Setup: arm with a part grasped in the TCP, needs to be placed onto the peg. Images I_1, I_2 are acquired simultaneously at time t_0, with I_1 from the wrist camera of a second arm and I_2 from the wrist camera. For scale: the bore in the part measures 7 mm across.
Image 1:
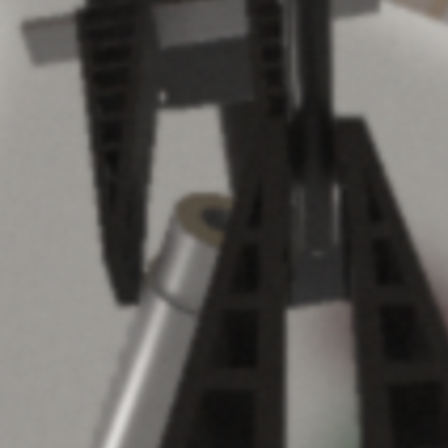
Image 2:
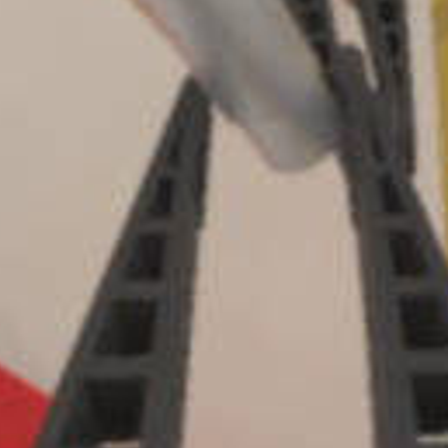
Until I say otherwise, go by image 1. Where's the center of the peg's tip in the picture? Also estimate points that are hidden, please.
[316, 247]
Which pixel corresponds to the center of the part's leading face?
[220, 219]
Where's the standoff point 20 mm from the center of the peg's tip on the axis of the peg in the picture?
[320, 345]
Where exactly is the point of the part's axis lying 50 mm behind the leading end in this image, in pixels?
[144, 431]
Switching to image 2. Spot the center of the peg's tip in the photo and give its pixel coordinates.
[378, 98]
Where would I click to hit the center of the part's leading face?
[304, 140]
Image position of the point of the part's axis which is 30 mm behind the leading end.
[219, 10]
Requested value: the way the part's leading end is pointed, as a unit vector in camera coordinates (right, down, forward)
[0.44, 0.70, 0.56]
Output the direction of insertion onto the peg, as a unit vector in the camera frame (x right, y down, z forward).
[0.09, 0.78, 0.62]
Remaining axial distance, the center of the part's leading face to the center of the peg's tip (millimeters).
3.6 mm
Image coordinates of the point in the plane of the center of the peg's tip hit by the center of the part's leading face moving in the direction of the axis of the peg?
[306, 155]
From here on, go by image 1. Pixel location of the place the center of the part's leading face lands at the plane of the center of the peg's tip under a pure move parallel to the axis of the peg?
[219, 201]
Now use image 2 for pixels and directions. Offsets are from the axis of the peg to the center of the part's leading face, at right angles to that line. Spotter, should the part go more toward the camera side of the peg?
No
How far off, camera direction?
14.3 mm too close to the camera.
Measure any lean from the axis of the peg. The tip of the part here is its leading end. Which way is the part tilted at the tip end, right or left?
Right
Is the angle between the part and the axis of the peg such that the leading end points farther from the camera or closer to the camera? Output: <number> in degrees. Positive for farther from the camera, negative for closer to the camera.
0
